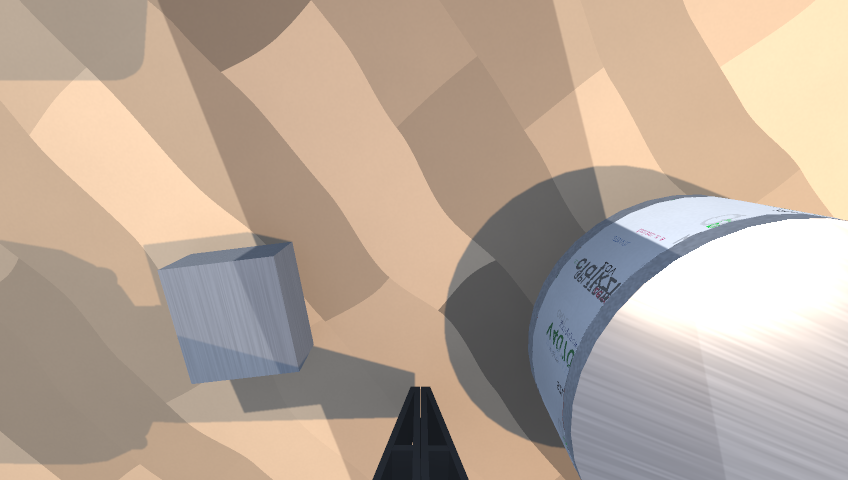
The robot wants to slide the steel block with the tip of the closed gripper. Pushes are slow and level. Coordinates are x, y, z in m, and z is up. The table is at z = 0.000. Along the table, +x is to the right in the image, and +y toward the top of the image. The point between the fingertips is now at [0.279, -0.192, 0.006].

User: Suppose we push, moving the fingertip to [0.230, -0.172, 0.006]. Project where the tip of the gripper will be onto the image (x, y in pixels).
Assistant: [246, 347]

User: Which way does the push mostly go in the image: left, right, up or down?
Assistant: left

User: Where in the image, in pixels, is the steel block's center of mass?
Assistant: [243, 310]

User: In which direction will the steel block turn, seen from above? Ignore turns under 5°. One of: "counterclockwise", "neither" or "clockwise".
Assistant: clockwise
